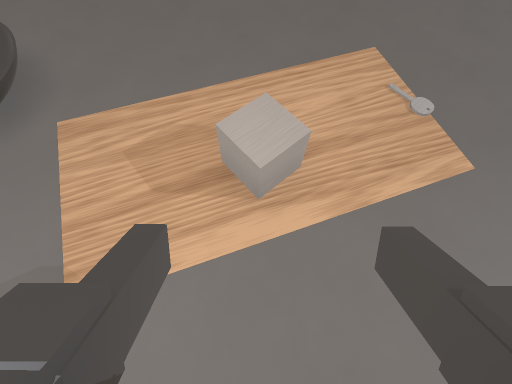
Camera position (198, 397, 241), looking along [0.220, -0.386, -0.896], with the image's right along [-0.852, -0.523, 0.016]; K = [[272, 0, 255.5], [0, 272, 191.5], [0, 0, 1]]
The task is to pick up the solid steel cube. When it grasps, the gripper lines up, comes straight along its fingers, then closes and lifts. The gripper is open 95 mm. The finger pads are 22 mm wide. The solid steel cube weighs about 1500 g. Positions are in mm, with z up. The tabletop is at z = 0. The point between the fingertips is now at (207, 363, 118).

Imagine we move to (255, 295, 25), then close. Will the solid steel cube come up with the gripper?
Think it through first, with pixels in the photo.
Open fingertips: (204, 181) and (309, 182)
Their height above the table: 25 mm
Way in: clear.
The fingers overlap it by 18 mm from their tips.
They meet a corner or a slope.
That's too steep for friction to hold.
Answer: No

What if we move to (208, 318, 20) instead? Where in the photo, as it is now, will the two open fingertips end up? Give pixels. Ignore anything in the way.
(234, 231) and (346, 232)

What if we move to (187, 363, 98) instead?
(210, 274) and (395, 275)
